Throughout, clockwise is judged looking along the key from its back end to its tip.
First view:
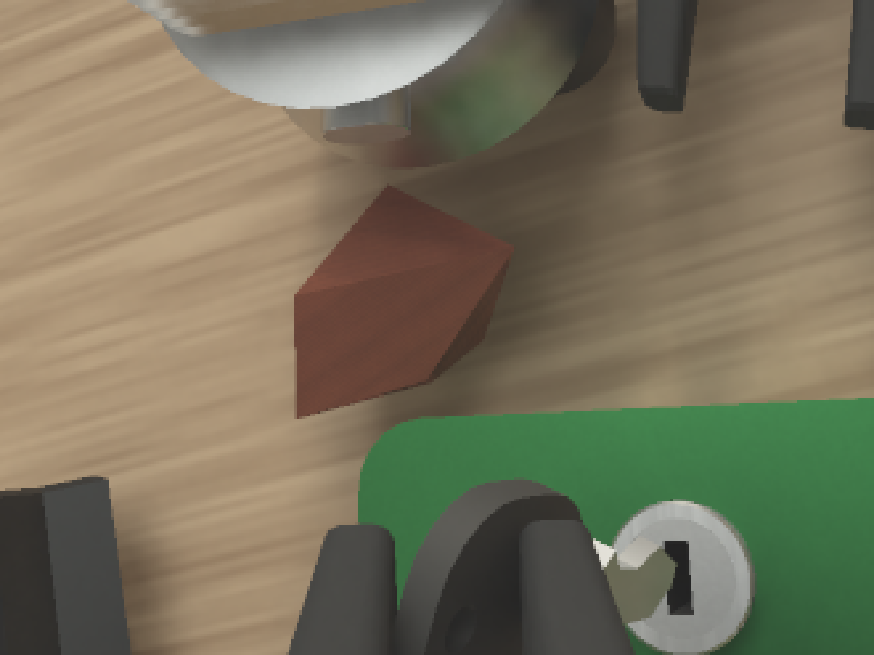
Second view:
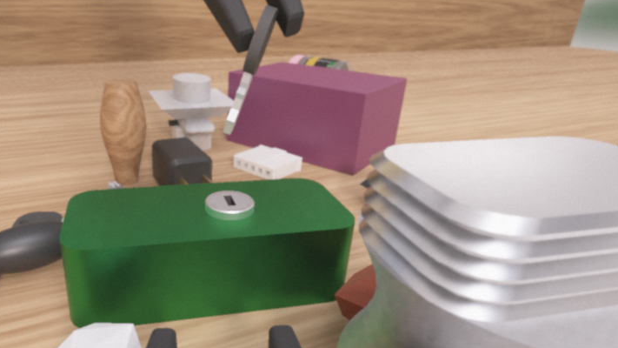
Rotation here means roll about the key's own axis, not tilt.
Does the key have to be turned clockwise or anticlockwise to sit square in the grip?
anticlockwise

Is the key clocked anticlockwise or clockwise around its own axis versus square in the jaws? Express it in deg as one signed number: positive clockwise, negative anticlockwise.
+21
